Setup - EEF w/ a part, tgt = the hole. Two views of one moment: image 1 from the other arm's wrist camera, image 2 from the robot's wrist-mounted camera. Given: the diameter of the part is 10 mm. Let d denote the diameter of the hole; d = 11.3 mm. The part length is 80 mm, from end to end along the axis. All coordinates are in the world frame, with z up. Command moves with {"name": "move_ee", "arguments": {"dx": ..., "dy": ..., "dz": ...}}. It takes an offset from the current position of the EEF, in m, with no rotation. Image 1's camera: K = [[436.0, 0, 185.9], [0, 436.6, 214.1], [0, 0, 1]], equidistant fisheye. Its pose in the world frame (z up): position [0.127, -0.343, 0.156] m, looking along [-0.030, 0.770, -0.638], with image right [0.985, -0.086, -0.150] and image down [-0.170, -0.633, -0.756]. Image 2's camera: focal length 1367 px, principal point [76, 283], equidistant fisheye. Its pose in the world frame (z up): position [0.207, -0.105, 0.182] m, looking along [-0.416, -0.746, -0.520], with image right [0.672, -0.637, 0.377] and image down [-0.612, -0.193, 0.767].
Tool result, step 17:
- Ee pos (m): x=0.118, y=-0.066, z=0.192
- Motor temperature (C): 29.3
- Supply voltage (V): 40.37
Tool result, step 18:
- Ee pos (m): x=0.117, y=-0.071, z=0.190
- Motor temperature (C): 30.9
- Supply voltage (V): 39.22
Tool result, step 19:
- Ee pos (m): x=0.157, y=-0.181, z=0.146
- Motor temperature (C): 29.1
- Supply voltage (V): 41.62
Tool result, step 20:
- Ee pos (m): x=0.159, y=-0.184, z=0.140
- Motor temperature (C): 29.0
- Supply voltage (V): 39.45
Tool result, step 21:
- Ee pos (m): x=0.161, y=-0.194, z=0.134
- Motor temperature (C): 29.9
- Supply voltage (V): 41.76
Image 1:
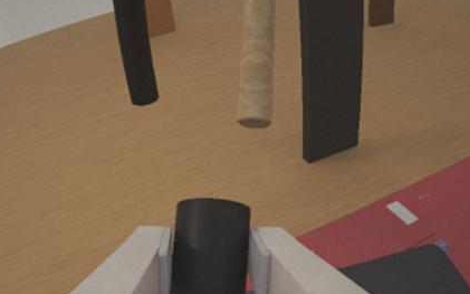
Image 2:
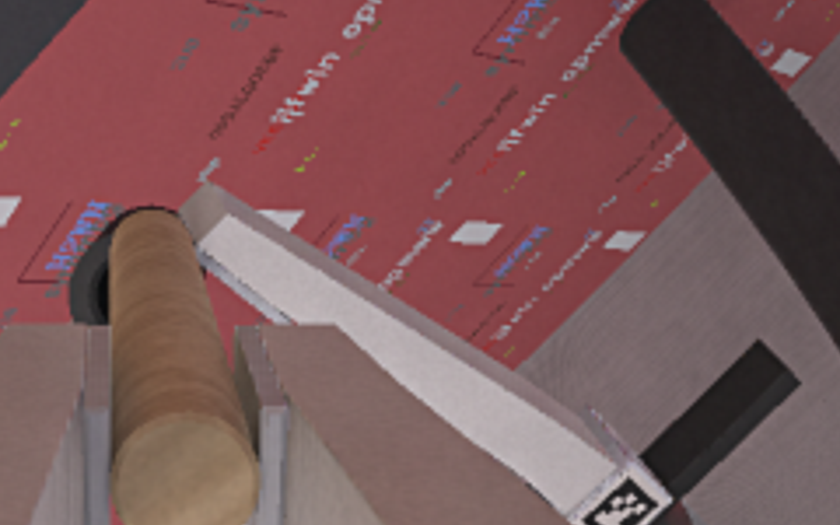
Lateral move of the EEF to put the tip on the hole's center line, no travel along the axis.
{"name": "move_ee", "arguments": {"dx": -0.010, "dy": -0.001, "dz": 0.005}}
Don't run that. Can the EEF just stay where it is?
{"name": "move_ee", "arguments": {"dx": 0.000, "dy": 0.000, "dz": 0.000}}
